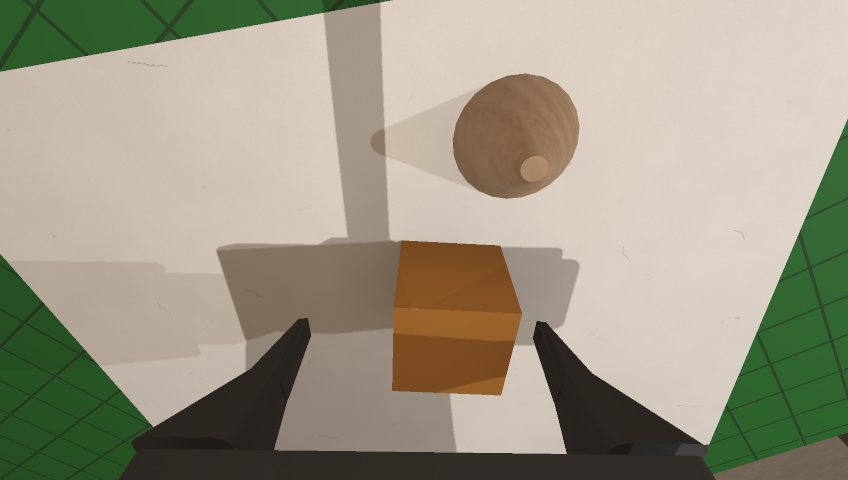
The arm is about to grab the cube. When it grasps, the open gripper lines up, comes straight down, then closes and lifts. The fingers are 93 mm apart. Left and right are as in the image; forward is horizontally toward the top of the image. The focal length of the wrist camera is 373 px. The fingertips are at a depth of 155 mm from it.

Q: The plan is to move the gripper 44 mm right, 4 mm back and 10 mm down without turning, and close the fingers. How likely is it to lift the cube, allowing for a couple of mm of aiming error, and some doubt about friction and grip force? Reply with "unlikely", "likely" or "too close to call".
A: unlikely

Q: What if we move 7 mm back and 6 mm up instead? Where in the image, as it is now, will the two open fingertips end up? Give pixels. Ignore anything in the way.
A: (308, 350) and (535, 353)

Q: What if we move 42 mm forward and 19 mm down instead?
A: (306, 215) and (538, 218)

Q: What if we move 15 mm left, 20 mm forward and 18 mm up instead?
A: (242, 319) and (511, 323)

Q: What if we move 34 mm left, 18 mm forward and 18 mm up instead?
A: (189, 325) and (457, 329)

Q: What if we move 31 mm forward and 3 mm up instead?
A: (293, 270) and (549, 273)

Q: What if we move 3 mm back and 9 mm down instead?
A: (316, 316) and (528, 318)

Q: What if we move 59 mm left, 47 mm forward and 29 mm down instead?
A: (169, 191) and (392, 194)
